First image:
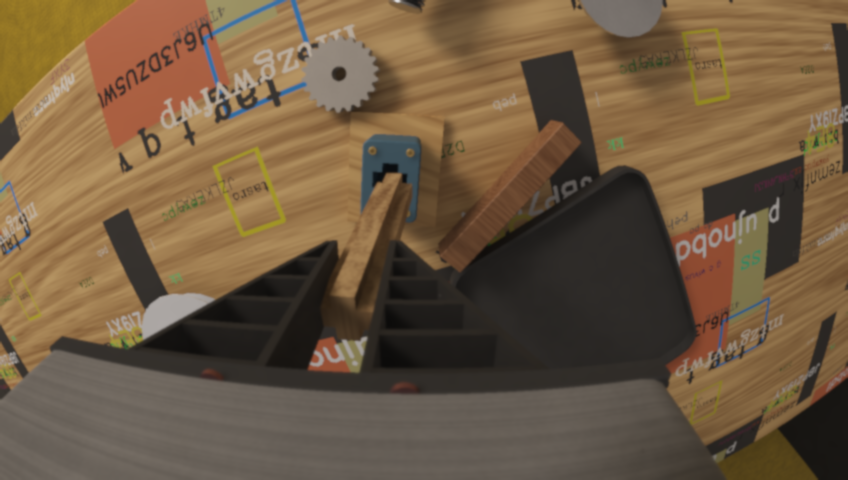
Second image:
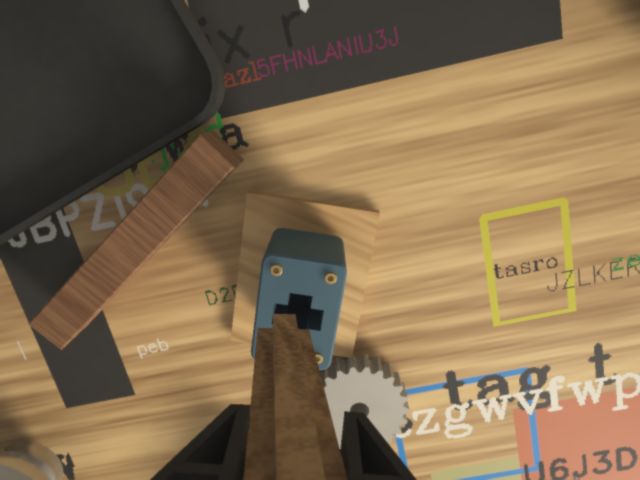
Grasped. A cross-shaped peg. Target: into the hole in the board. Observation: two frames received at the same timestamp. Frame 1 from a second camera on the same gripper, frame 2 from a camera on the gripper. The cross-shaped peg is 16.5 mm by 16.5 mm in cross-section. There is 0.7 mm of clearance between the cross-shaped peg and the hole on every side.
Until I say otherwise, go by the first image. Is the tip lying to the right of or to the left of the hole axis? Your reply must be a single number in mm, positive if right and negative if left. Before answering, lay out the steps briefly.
Tip at (394, 189), hole at (389, 180)
Gap along the axis ≈ 18.1 mm
Pushed straight in, it lands at (396, 181)
Its miss has a component of 7.3 px right
Scale that way ≈ 1.94 px/mm
Offset = 7.3 / 1.94 = 3.8 mm
=> 3.8
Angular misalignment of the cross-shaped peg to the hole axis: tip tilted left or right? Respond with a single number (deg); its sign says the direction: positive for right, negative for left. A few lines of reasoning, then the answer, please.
Tip at (394, 189)
50 mm back along its center line: (373, 244)
If it were straight, that would be at (386, 222)
The difference has a component of 14.3 px left
At about 2.79 px/mm, that's 14.3 / 2.79 = 5.1 mm
Its tail end leans asin(5.1 / 50) = 6° that way, so its tip points right
=> 6
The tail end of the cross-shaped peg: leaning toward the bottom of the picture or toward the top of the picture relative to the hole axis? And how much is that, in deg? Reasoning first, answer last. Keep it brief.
Tip at (394, 189)
50 mm back along its center line: (373, 244)
If it were straight, that would be at (386, 222)
The difference has a component of 23.1 px toward the bottom of the picture
At about 2.66 px/mm, that's 23.1 / 2.66 = 8.7 mm
Its tail end leans asin(8.7 / 50) = 10° that way, so its tip points toward the top of the picture
=> 10° down
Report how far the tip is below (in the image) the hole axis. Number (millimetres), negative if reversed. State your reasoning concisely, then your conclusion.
Tip at (394, 189), hole at (389, 180)
Gap along the axis ≈ 18.1 mm
Pushed straight in, it lands at (396, 181)
Its miss has a component of 1.5 px toward the bottom of the picture
Scale that way ≈ 1.9 px/mm
Offset = 1.5 / 1.9 = 0.8 mm
=> 0.8
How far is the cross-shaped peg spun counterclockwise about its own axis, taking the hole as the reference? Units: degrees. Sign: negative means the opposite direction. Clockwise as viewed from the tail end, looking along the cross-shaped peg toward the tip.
4
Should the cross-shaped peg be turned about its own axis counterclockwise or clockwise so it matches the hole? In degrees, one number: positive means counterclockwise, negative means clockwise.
-4
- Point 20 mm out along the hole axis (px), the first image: (386, 189)
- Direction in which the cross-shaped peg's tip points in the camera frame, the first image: [0.09, -0.50, 0.86]
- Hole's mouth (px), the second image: (297, 317)
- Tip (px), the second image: (282, 339)
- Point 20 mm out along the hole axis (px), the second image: (293, 345)
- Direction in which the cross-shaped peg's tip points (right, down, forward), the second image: [-0.10, -0.12, 0.99]
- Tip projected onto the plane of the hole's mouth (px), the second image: (287, 314)
